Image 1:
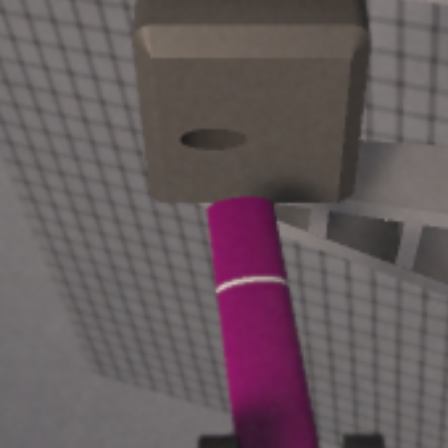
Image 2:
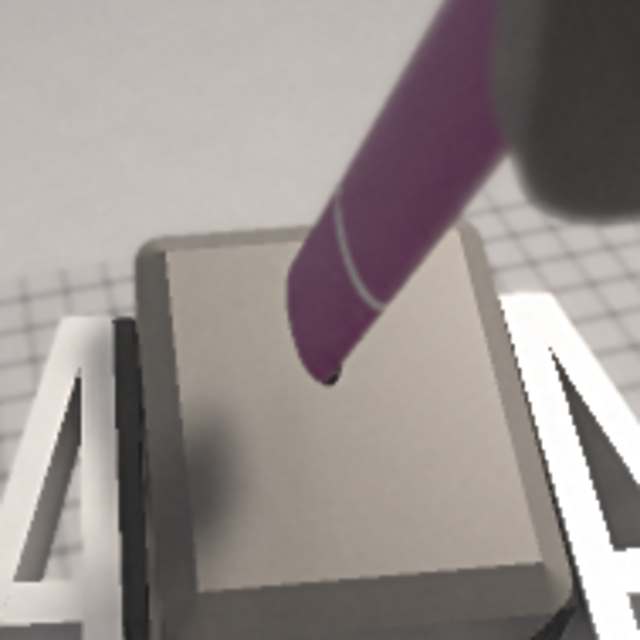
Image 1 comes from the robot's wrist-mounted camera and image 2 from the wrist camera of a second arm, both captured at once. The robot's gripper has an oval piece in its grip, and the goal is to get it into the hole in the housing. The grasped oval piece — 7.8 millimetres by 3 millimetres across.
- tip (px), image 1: (240, 206)
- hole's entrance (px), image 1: (213, 139)
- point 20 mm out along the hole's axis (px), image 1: (212, 263)
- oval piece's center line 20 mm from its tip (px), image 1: (258, 326)
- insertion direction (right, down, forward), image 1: [-0.03, -0.84, 0.54]
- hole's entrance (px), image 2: (319, 327)
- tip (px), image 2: (310, 319)
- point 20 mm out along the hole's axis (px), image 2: (352, 189)
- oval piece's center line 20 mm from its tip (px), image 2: (395, 192)
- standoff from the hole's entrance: 0.92 cm
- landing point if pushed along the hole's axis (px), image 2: (298, 374)
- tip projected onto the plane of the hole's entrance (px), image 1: (239, 152)
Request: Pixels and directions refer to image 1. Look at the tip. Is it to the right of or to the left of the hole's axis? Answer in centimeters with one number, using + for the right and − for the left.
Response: 0.31
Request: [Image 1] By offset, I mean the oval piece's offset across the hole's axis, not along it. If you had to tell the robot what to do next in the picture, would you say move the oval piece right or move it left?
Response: I'd say move it left.
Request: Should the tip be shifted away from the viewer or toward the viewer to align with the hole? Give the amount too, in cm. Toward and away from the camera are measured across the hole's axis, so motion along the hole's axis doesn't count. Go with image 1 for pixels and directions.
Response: 0.19 cm toward
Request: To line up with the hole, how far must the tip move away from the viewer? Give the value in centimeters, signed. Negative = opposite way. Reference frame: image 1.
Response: -0.19
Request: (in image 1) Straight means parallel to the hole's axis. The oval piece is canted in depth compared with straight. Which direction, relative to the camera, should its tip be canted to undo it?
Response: Toward the camera
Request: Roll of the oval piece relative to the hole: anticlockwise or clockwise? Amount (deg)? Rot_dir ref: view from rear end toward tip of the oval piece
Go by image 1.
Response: 2° anticlockwise
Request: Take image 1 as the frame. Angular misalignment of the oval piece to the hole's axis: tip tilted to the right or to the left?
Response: left
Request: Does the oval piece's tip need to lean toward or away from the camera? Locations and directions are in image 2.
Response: It needs to lean toward the camera.
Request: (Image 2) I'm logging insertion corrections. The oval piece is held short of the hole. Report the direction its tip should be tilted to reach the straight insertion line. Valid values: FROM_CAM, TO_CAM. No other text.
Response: TO_CAM
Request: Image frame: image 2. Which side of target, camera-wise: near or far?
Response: Near.
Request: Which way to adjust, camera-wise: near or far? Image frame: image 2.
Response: Far.
